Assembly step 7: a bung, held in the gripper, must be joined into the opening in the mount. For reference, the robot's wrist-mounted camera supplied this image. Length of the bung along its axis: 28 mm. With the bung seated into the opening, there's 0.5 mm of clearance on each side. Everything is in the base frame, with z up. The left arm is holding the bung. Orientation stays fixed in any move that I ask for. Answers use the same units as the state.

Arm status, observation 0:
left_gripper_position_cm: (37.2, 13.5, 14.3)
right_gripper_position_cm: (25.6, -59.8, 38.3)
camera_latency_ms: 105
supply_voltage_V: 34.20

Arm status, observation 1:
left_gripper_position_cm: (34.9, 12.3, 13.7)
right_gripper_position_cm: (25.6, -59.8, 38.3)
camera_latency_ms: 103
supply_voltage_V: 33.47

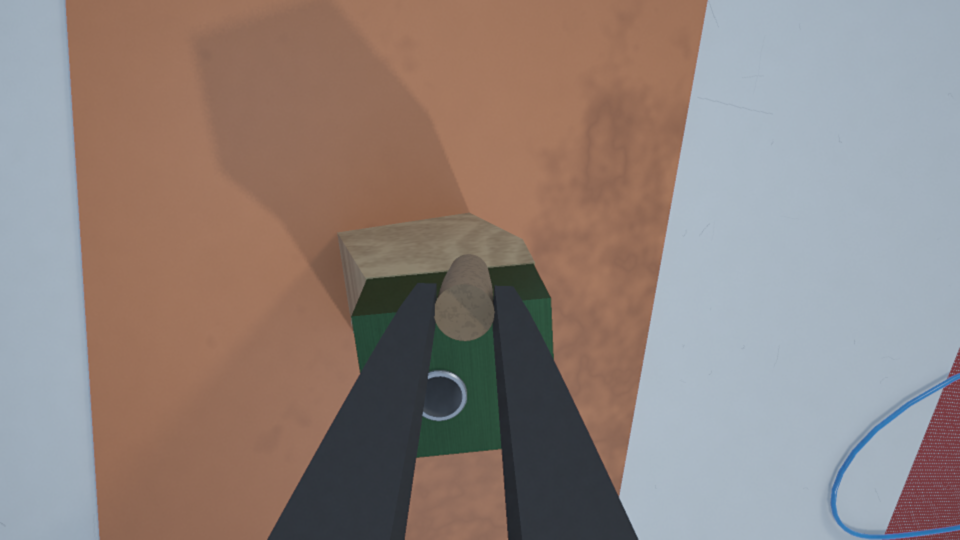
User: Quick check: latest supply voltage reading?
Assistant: 33.47 V
